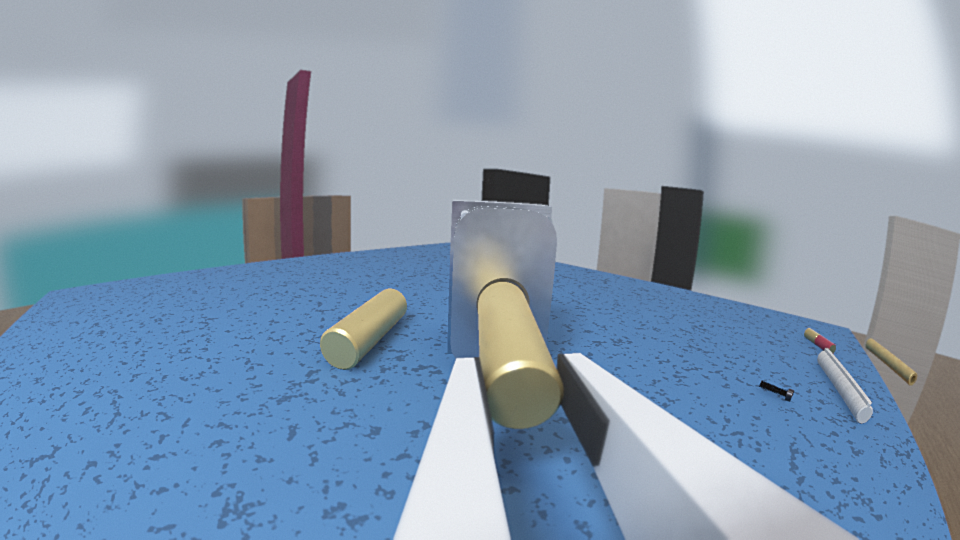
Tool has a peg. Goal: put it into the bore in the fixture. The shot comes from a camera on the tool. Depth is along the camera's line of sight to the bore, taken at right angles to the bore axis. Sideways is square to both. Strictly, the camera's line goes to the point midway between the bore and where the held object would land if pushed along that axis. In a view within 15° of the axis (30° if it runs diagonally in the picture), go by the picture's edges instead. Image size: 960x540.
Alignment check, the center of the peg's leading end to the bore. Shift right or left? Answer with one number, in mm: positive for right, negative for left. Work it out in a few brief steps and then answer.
Leading end at [501, 304], bore at [503, 303]
Gap along the axis ≈ 1.6 mm
Pushed straight in, it lands at [501, 303]
Its miss has a component of 1.4 px left
Scale that way ≈ 1.87 px/mm
Offset = 1.4 / 1.87 = 0.7 mm
Final answer: 0.7
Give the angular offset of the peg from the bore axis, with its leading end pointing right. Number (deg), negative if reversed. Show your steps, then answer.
Leading end at [501, 304]
50 mm back along its center line: [511, 344]
If it were straight, that would be at [515, 342]
The difference has a component of 5.2 px left
At about 2.51 px/mm, that's 5.2 / 2.51 = 2.1 mm
Its tail end leans asin(2.1 / 50) = 2° that way, so its leading end points right
Final answer: 2
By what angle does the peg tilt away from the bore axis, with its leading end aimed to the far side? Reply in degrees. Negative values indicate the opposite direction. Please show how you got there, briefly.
If it were straight, the peg would be seen about 19° from end-on
It's seen about 19° from end-on
Its tail end leans 19 - 19 = 0°
Final answer: 0
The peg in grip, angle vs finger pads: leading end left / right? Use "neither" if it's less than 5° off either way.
neither
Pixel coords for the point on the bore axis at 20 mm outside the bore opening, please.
[508, 316]
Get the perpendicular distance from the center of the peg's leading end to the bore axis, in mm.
0.9
